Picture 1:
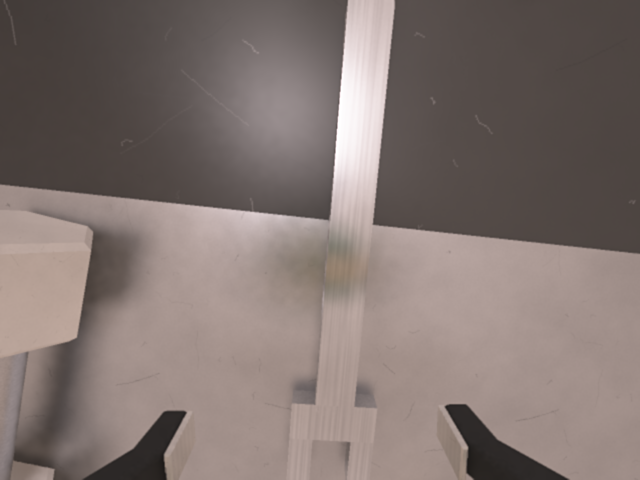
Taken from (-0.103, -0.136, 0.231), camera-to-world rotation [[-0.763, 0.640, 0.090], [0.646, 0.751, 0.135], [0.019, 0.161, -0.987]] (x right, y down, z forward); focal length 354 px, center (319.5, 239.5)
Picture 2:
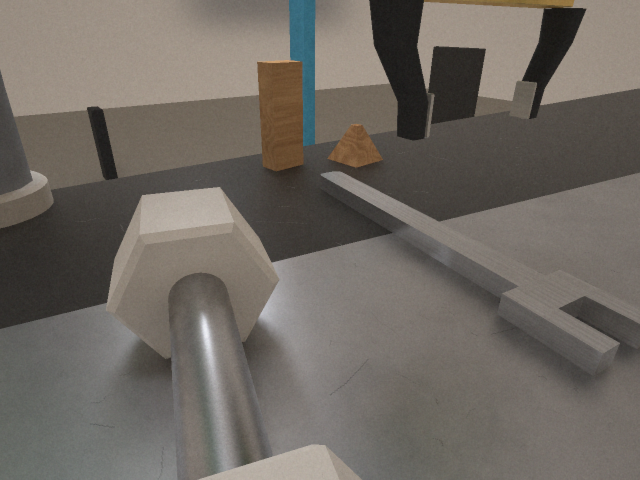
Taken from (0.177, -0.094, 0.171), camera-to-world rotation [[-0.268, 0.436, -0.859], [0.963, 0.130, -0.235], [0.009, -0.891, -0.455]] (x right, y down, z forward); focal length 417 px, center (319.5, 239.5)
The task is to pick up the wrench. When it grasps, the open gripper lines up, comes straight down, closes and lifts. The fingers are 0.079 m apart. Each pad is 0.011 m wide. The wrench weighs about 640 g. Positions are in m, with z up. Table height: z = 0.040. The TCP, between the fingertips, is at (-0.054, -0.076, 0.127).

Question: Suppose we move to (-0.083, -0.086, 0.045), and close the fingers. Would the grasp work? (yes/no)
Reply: yes
